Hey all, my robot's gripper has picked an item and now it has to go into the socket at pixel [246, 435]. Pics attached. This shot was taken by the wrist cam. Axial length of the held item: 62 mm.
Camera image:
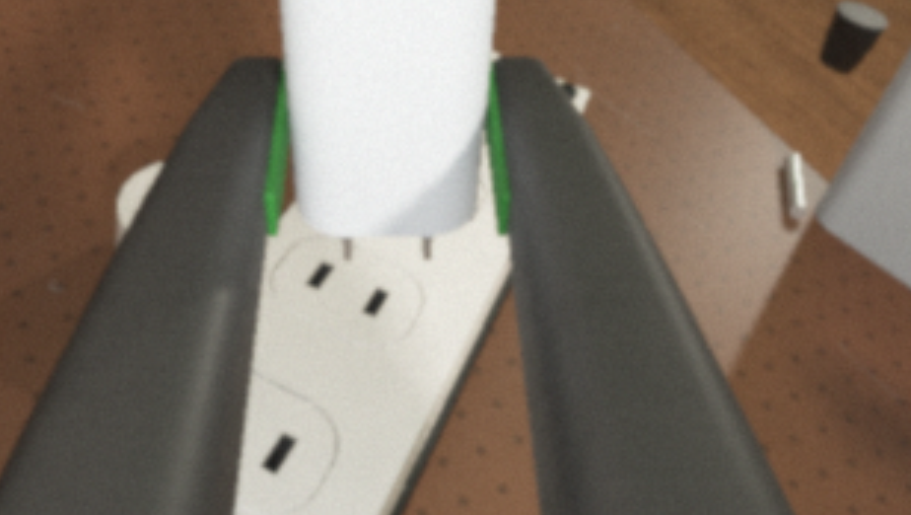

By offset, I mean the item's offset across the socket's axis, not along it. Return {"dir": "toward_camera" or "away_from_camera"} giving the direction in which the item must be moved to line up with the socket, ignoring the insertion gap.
{"dir": "toward_camera"}

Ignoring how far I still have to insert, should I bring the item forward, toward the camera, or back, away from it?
I should bring it forward.

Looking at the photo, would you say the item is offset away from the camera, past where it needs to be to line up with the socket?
Yes

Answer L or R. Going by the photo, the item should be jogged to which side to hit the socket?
L

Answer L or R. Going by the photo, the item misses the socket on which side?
R

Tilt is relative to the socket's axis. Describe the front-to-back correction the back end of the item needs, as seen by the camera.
Leaning away from the camera

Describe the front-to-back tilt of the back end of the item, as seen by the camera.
Leaning toward the camera

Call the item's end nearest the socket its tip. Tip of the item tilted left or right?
Right

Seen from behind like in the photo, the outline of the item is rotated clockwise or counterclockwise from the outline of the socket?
counterclockwise

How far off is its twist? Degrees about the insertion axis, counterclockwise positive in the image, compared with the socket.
+24.1
